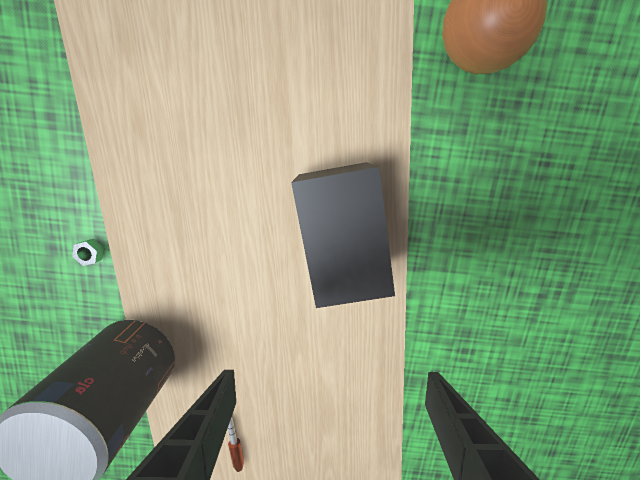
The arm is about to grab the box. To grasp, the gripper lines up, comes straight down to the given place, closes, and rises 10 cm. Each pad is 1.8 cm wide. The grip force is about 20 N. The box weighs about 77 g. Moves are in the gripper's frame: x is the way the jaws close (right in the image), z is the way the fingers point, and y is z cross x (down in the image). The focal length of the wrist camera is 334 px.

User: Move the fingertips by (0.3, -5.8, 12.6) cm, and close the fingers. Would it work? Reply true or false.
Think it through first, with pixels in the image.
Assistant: Open fingertips: (276, 210) and (389, 210)
Their height above the table: 2.0 cm
Way in: clear.
The fingers overlap it by 4.3 cm from their tips.
Width at the pads: 5.9 cm
Once gripped, the pads press on it about 10° from head-on.
Weight: about 77 g
Center of mass: (343, 230), 1.2 cm horizontally from the middle of where it's gripped
The pads can hold that.
Answer: true
